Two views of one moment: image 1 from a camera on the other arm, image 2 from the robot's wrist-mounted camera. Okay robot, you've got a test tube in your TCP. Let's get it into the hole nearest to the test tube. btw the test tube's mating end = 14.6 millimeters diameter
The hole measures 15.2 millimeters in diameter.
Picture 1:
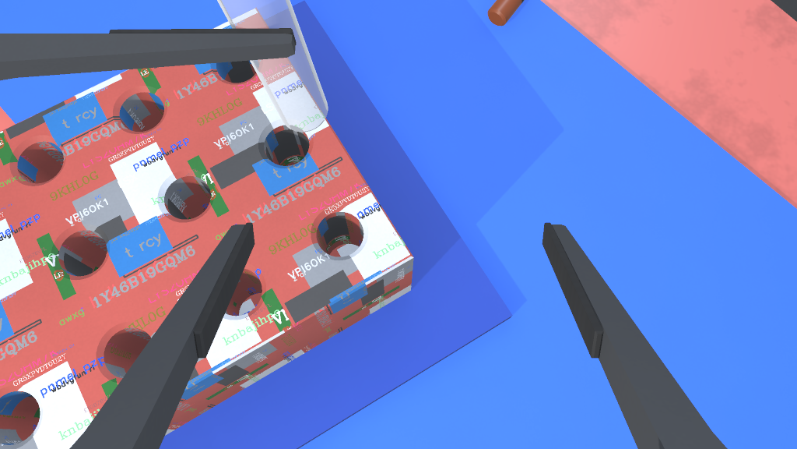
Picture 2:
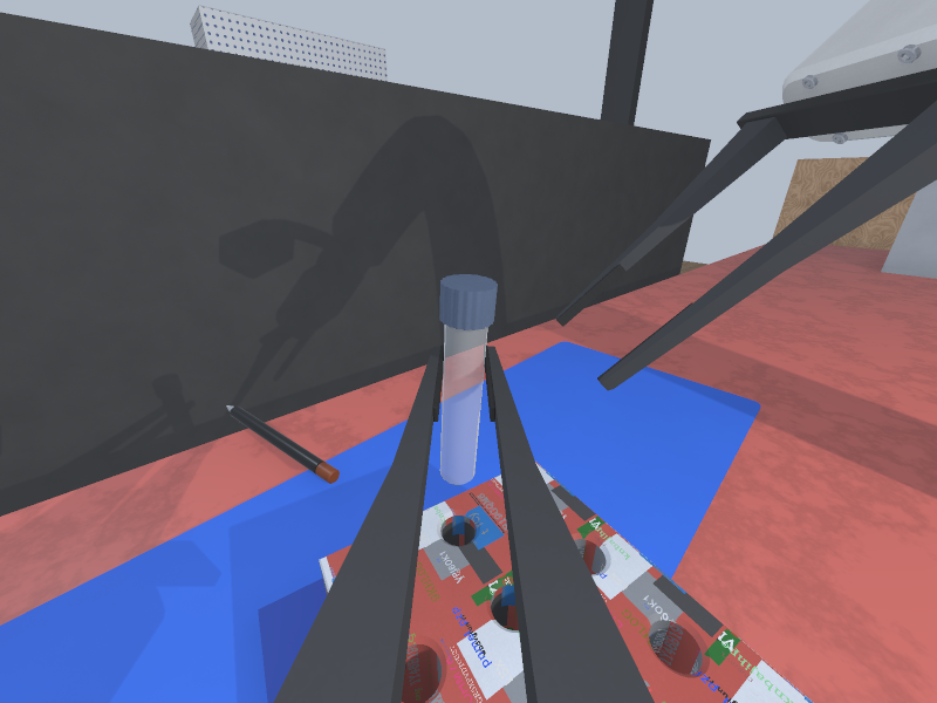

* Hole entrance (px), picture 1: (285, 143)
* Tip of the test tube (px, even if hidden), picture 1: (304, 111)
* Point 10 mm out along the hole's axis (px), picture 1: (280, 129)
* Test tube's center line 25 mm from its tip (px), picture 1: (286, 70)
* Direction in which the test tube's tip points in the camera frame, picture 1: [0.06, 0.27, 0.96]
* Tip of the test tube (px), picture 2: (457, 472)
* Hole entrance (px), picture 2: (458, 527)
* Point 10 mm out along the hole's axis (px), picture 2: (458, 509)
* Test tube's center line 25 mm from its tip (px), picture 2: (460, 425)
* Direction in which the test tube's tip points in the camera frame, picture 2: [-0.05, 0.89, 0.46]
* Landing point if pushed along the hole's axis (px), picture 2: (457, 509)
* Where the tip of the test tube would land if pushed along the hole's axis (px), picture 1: (313, 142)
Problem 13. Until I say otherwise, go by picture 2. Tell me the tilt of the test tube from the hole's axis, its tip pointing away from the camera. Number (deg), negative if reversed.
3.6
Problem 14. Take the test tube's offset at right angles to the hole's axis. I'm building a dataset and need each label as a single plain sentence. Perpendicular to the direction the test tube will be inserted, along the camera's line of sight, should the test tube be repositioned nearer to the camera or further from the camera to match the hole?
It should be repositioned nearer to the camera.
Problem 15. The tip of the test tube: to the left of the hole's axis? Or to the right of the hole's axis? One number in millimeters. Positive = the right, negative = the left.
-0.3
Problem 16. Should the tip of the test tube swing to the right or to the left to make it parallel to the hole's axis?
Right
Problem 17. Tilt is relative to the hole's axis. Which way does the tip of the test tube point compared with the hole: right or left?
Left
